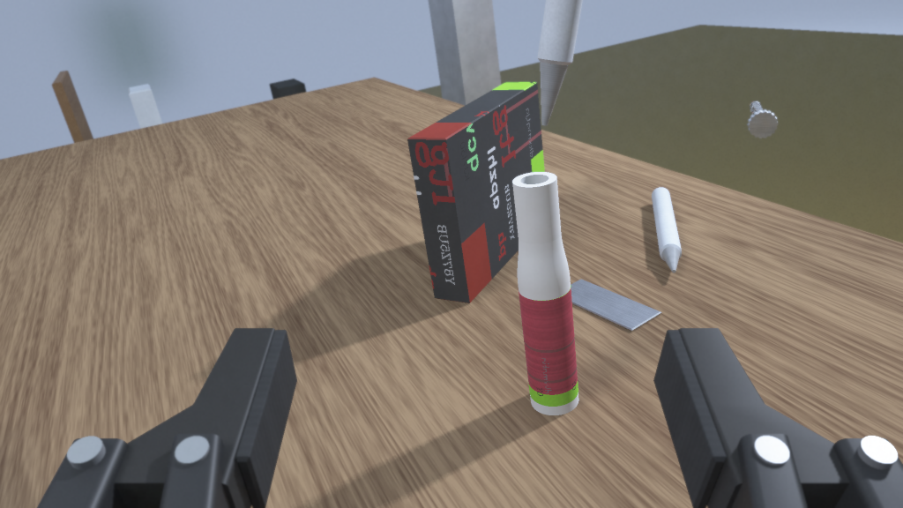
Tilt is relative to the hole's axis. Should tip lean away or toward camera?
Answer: away
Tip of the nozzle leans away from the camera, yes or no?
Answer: No
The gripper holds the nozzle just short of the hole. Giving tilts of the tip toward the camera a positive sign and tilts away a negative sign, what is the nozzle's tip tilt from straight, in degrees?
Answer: +7.1°
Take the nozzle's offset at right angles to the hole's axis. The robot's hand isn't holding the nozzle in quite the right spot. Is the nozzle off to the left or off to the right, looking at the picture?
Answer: It's off to the right.
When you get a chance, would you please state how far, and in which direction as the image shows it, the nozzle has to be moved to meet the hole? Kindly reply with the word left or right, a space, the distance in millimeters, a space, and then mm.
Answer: left 4.4 mm
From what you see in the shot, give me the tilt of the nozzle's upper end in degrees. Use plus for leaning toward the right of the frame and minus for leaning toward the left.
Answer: 13.7°
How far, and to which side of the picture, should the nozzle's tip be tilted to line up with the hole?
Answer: 13.7° to the right
